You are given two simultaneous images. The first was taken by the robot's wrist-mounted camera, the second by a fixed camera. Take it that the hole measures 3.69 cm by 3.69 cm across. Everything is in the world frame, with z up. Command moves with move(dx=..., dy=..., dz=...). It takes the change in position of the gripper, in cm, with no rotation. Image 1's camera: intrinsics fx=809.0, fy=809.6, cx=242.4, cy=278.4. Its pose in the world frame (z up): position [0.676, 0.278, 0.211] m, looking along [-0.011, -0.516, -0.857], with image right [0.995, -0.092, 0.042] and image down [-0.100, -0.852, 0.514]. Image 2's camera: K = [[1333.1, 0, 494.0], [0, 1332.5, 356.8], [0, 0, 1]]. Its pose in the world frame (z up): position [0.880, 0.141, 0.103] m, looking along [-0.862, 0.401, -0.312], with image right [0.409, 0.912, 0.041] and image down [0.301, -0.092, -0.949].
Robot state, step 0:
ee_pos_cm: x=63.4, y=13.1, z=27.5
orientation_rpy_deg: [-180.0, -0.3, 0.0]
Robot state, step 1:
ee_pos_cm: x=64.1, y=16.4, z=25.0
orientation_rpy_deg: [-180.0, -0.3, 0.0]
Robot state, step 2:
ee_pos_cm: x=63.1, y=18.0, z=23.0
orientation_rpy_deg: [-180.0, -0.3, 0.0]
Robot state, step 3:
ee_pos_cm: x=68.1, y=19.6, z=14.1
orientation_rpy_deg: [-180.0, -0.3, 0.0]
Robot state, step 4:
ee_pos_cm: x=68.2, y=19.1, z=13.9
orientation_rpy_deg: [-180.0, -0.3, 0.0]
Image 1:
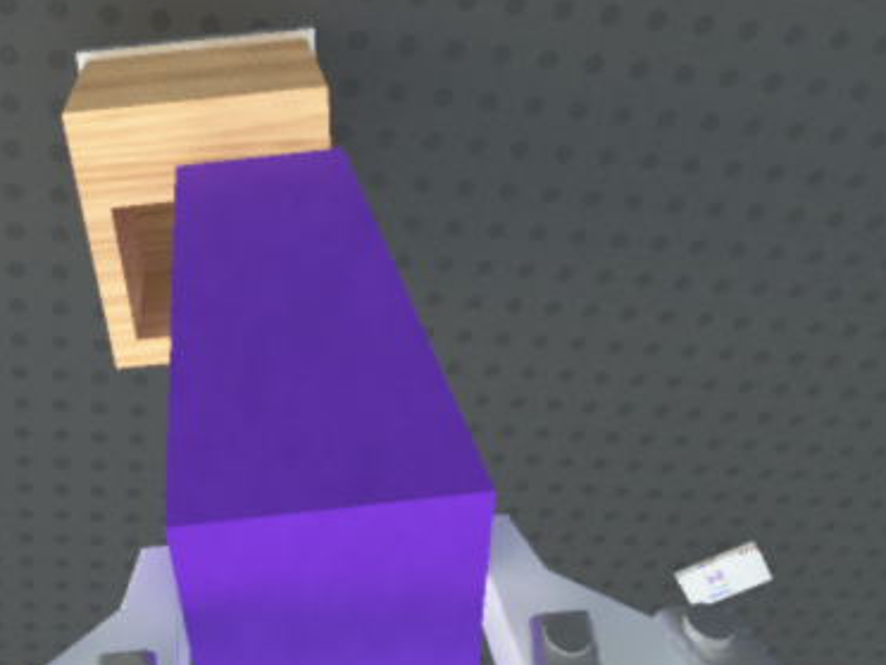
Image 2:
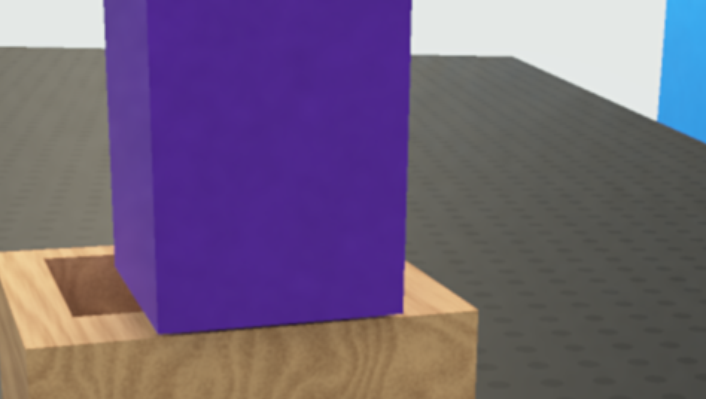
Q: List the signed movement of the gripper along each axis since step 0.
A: x=4.8, y=6.0, z=-13.6

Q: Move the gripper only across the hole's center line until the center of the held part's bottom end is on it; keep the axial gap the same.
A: move(dx=-1.6, dy=-0.9, dz=0.0)

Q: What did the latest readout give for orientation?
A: [-180.0, -0.3, 0.0]
